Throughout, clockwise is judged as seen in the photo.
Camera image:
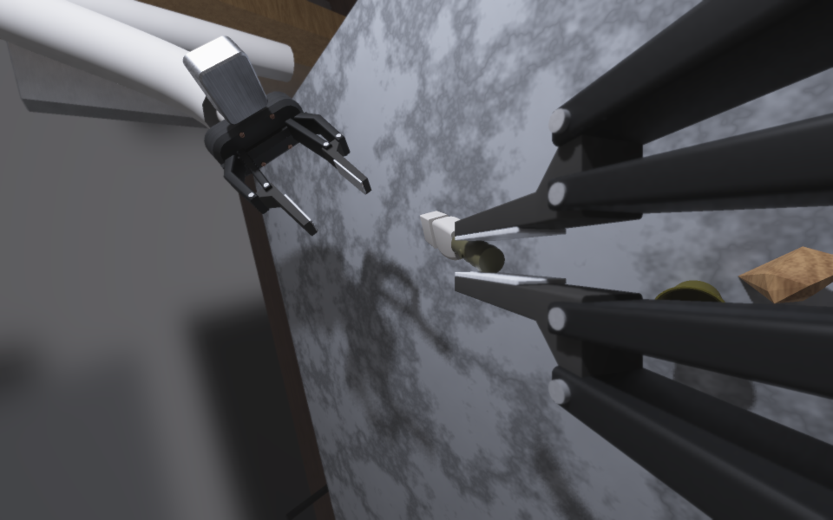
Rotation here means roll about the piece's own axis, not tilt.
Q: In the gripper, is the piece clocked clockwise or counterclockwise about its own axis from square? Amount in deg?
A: counterclockwise, 16°
